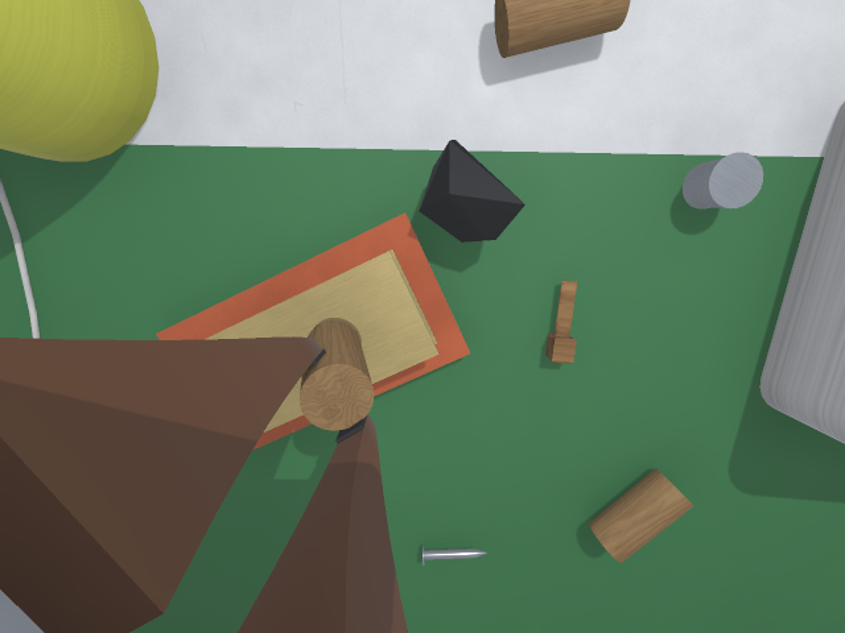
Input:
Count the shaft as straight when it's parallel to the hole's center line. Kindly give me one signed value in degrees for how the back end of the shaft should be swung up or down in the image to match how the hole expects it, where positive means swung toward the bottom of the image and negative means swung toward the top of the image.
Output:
-3.8°
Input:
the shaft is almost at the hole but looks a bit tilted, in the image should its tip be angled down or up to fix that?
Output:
its tip should be angled down.
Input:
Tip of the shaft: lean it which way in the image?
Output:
Right
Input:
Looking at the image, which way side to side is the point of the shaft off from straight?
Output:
Left
